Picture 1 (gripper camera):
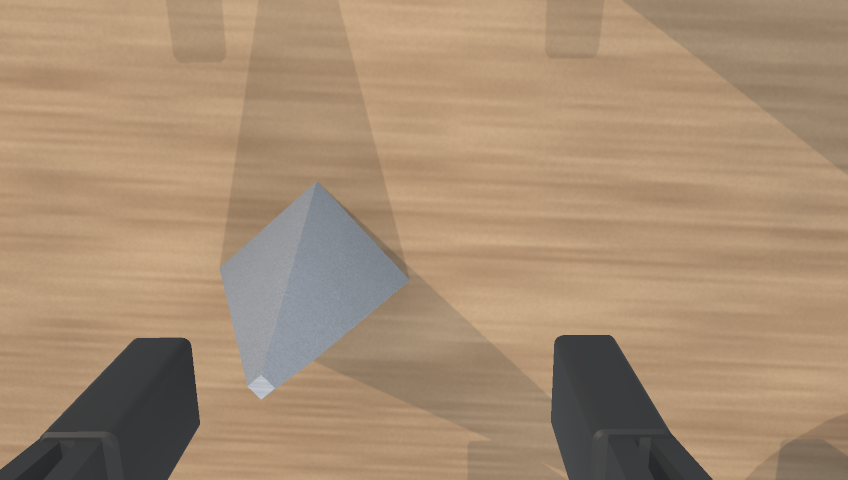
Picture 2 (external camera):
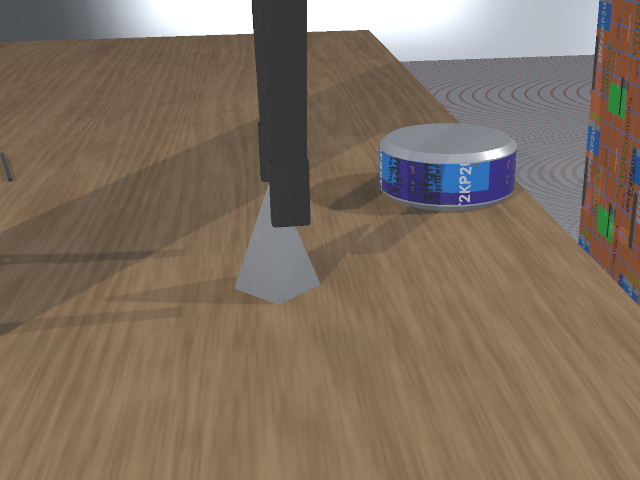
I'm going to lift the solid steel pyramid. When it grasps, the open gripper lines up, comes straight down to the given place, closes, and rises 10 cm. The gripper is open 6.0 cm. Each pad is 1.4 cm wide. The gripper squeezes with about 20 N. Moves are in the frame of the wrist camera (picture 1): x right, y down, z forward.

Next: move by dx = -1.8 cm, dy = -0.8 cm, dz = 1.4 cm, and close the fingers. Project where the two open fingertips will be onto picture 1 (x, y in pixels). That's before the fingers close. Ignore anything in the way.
(123, 324) and (442, 322)

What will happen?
It's held firmly, and lifts cleanly.
